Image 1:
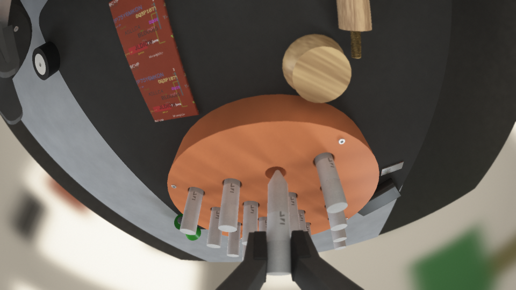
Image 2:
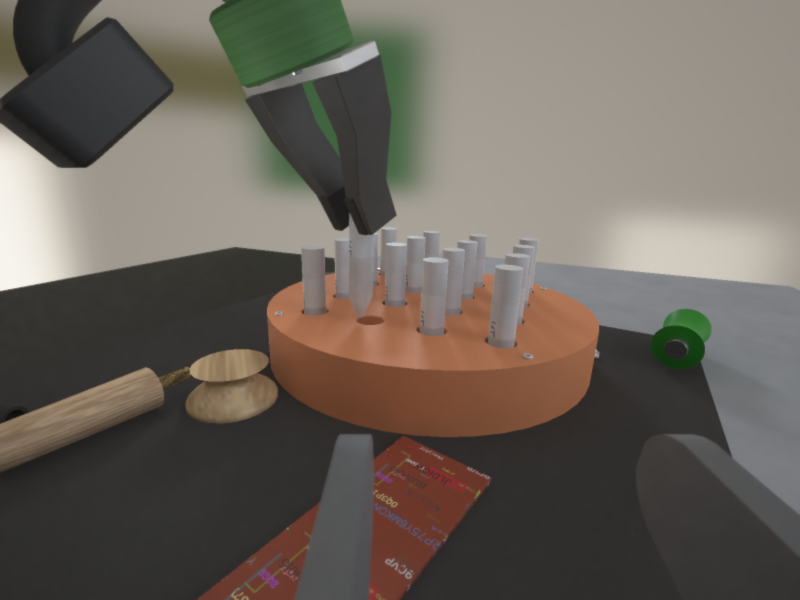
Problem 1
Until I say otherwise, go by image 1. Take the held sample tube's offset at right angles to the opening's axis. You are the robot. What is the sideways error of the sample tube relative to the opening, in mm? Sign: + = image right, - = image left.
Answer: +1.8 mm
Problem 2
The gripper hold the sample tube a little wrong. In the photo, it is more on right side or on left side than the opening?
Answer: Right side
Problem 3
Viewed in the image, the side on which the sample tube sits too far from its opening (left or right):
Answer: Right
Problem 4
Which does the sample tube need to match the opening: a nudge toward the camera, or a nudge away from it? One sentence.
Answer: It needs a nudge away from the camera.
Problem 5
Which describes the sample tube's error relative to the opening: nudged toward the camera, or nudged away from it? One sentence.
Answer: It's nudged toward the camera.
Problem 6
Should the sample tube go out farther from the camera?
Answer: Yes
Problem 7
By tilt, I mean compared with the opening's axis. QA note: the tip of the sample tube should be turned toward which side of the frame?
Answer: Left
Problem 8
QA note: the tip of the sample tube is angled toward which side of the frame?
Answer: Right
